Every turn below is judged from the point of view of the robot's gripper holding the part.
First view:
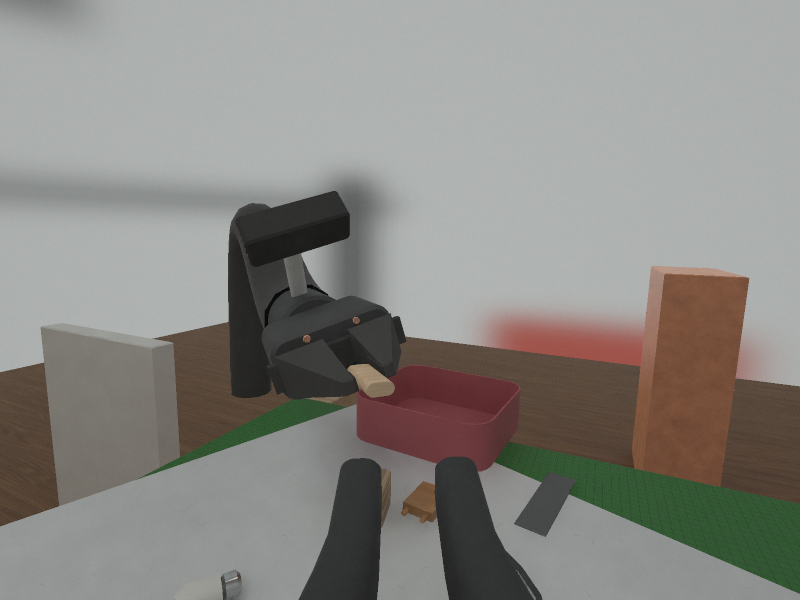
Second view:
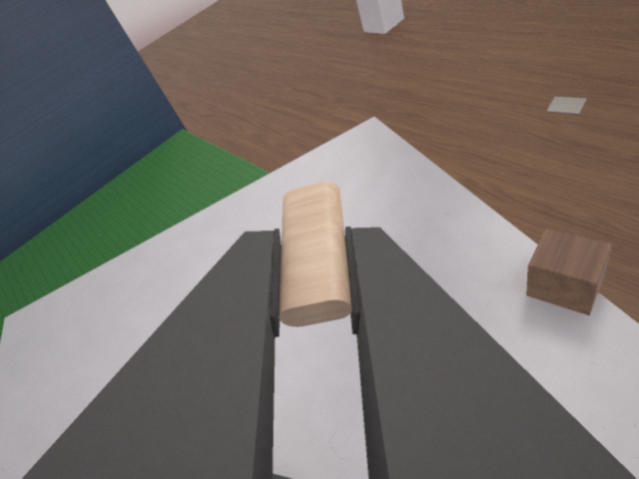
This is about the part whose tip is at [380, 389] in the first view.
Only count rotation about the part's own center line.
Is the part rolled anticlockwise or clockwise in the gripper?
Anticlockwise
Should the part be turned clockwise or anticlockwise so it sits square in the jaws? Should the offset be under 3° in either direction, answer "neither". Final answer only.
Clockwise
